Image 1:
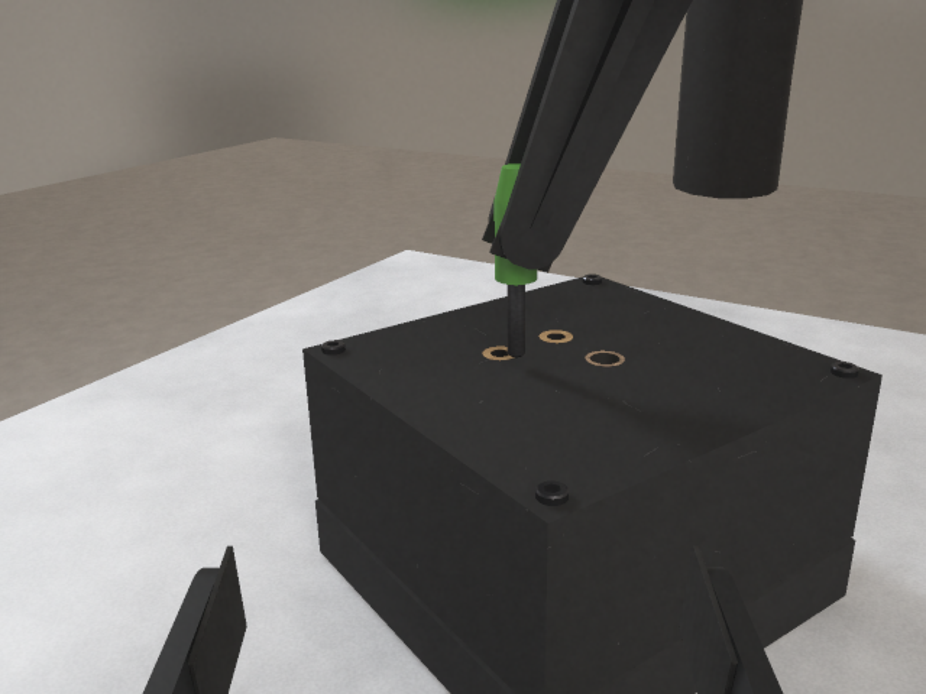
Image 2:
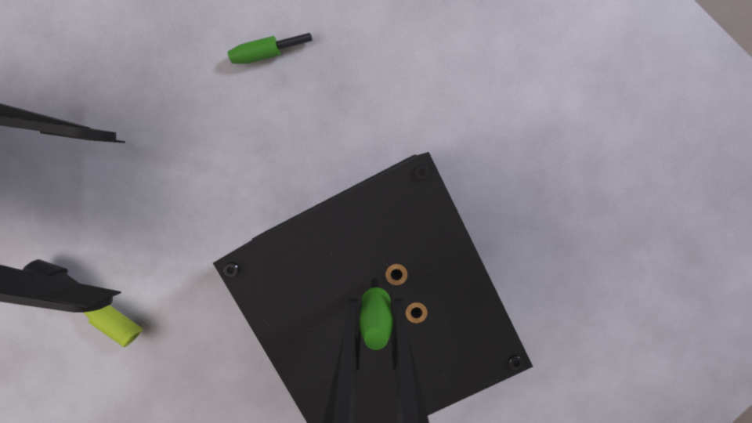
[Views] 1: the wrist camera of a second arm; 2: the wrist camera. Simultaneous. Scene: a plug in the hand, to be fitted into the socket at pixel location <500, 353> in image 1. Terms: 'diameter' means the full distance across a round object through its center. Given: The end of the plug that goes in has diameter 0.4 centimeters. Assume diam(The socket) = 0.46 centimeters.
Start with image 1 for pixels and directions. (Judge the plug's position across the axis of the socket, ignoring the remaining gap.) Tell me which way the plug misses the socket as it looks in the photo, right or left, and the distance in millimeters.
Right, 3.6 millimeters
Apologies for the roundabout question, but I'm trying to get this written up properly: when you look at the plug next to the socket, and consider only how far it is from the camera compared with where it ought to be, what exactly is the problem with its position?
It's too close to the camera
